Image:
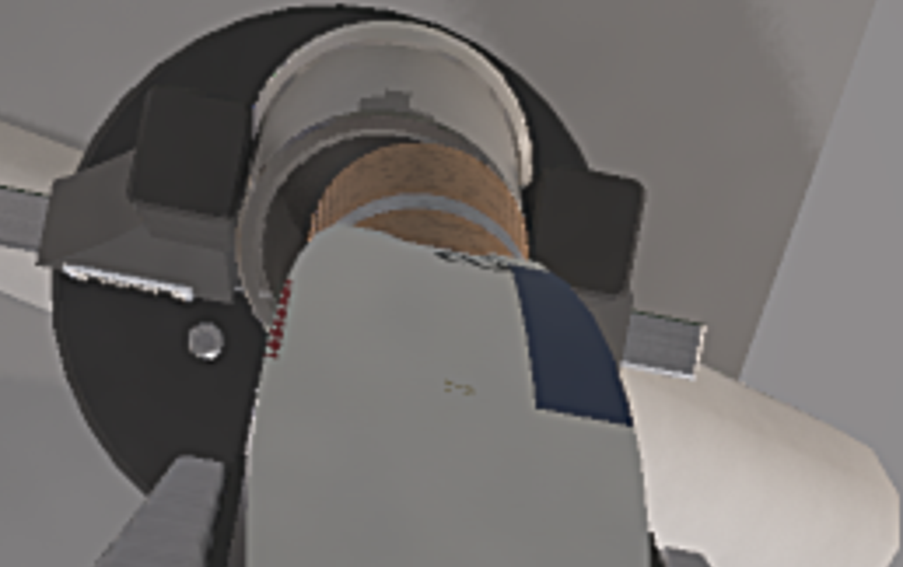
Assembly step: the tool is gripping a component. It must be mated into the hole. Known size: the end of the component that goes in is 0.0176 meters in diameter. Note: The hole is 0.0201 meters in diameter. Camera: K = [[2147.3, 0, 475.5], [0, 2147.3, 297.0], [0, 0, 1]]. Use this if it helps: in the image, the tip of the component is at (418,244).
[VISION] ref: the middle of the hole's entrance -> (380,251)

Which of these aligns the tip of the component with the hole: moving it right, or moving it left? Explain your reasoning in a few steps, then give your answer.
Tip at (418,244), hole at (380,251)
Gap along the axis ≈ 5.1 mm
Pushed straight in, it lands at (418,224)
Its miss has a component of 36.6 px right
Scale that way ≈ 11.96 px/mm
Offset = 36.6 / 11.96 = 3.1 mm
So: left
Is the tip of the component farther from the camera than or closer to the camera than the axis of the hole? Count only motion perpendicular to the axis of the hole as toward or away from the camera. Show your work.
Tip at (418,244), hole at (380,251)
Gap along the axis ≈ 5.1 mm
Pushed straight in, it lands at (418,224)
Its miss has a component of 29.2 px closer to the camera
Scale that way ≈ 11.35 px/mm
Offset = 29.2 / 11.35 = 2.6 mm
So: closer
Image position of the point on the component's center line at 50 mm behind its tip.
(411,511)
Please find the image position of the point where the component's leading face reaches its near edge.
(423,145)
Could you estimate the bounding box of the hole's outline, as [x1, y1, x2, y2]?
[261, 136, 499, 362]
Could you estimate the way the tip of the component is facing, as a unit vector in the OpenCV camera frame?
[-0.02, -0.34, 0.94]
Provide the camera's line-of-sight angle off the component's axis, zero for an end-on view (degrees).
19 deg
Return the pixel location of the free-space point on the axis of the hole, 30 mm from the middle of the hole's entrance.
(370,387)
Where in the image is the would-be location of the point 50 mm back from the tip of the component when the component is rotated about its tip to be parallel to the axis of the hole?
(411,511)
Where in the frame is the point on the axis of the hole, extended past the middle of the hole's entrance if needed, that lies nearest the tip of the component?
(379,271)
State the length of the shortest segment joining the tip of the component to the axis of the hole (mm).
4.0 mm
